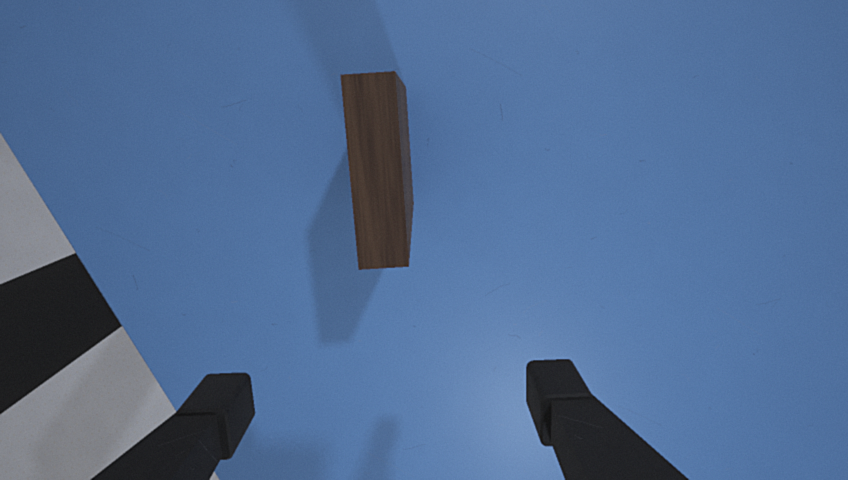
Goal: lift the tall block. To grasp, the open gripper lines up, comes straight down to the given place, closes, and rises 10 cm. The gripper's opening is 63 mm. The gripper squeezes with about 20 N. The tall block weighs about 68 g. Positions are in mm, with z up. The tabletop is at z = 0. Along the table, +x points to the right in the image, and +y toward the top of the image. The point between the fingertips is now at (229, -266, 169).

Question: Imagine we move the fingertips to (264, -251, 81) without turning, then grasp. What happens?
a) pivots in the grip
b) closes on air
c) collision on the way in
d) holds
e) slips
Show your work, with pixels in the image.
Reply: Open fingertips: (409, 242) and (573, 235)
Their height above the table: 81 mm
Way in: a finger hits the tall block at (402, 254).
Answer: c

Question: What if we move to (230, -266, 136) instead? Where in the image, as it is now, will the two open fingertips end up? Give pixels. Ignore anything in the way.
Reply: (289, 335) and (505, 326)

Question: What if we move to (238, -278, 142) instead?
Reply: (315, 385) and (536, 376)

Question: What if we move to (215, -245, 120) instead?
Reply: (249, 251) and (451, 243)

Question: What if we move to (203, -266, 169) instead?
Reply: (141, 394) and (414, 383)
